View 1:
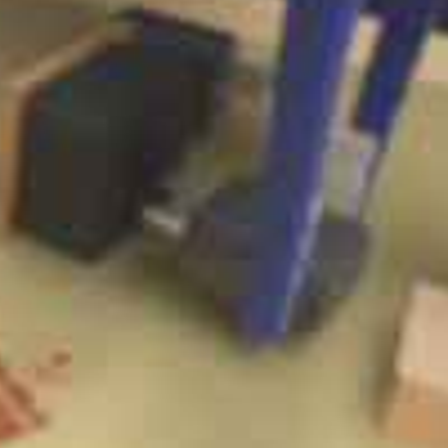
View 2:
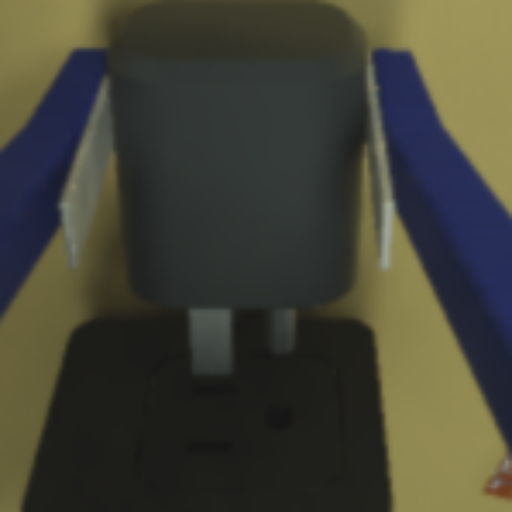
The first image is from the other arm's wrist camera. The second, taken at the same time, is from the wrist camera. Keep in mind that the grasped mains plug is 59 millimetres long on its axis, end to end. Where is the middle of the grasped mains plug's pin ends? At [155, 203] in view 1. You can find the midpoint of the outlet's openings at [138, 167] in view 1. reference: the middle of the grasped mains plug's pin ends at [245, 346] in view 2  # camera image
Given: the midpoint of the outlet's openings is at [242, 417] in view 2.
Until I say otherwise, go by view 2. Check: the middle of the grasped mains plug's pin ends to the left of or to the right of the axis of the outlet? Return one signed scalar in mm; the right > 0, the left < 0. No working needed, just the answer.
1
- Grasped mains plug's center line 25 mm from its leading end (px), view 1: [232, 236]
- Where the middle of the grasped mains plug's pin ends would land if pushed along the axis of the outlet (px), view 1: [133, 193]

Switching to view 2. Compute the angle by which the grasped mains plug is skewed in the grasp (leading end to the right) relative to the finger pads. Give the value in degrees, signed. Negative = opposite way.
0
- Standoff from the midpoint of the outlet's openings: 7 mm
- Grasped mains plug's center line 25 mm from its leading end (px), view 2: [243, 224]
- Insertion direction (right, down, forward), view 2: [-0.01, 0.88, 0.48]

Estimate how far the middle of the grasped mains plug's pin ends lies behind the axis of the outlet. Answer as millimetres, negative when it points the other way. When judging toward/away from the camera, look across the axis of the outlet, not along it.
9
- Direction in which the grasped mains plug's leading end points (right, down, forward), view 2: [-0.01, 0.88, 0.48]
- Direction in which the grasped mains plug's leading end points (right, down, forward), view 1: [-0.81, -0.38, 0.45]
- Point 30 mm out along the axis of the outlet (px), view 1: [231, 206]
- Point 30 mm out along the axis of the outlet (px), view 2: [239, 270]
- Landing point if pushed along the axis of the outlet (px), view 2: [246, 379]

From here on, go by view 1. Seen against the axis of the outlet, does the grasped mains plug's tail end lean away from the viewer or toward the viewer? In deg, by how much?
0 degrees
